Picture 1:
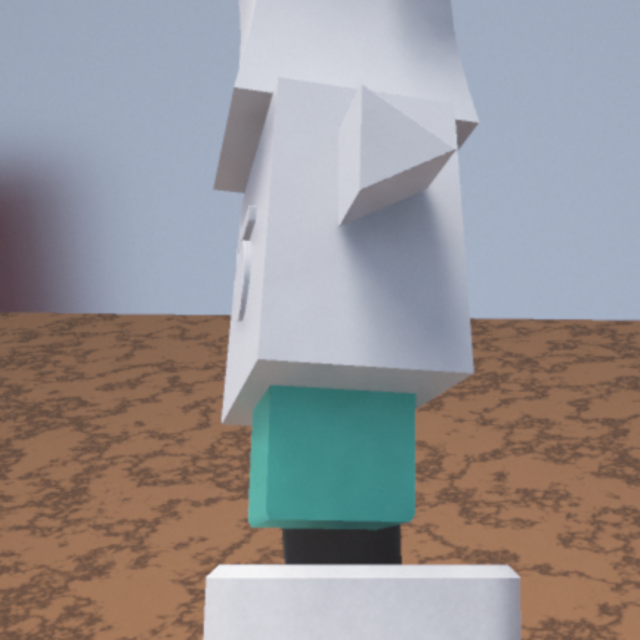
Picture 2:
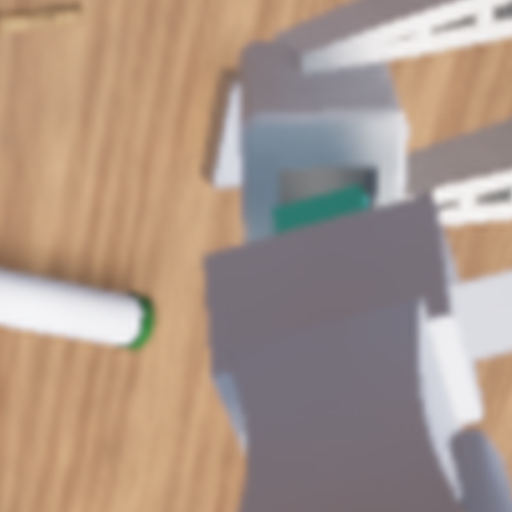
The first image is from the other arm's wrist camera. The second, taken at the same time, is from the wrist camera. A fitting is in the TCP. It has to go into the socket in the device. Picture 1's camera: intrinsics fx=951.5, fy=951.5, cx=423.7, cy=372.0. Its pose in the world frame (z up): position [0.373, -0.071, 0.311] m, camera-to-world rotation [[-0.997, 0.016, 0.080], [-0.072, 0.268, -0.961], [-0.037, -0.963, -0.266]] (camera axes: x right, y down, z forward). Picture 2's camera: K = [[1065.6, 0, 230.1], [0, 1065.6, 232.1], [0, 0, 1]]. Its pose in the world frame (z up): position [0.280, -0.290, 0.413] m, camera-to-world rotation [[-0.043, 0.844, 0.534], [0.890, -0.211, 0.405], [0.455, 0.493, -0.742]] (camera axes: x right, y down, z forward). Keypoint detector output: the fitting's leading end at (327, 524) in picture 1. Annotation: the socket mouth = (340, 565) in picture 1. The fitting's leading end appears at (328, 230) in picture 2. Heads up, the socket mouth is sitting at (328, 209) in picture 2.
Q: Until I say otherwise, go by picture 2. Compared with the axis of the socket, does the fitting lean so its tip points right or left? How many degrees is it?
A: right, 1°
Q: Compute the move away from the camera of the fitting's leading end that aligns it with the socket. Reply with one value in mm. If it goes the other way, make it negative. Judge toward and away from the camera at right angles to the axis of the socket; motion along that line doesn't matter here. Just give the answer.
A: -1.8
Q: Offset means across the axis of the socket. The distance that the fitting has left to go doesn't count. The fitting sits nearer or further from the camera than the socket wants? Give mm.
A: Further, 1.8 mm.
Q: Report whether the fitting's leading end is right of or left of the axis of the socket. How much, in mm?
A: left, 0.5 mm
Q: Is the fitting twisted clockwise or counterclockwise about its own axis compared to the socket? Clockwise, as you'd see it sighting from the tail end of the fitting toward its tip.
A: counterclockwise
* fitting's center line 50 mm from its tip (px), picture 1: (335, 168)
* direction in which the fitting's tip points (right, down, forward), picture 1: [0.00, 0.98, -0.22]
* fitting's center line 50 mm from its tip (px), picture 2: (346, 391)
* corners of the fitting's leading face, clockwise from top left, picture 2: (275, 207), (359, 183), (381, 253), (300, 275)
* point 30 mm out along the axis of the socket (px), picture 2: (340, 293)
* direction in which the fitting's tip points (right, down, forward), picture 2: [0.02, -0.54, 0.84]
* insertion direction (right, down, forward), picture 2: [0.00, -0.53, 0.84]
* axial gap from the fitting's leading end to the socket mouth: 5.2 mm
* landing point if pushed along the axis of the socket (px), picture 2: (327, 217)
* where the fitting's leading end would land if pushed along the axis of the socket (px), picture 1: (326, 565)
